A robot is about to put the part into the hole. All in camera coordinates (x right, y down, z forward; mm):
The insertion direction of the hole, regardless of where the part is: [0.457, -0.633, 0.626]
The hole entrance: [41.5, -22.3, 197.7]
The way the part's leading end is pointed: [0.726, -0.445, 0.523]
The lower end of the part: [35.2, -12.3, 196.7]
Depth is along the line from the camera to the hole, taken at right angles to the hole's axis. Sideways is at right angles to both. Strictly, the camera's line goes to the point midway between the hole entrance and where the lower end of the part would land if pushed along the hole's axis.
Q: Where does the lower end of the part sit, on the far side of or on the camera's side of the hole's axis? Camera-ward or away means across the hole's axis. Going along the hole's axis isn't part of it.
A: far side
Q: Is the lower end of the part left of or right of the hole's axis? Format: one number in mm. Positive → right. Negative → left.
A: -0.3
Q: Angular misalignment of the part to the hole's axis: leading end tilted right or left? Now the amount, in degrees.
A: 20 degrees right
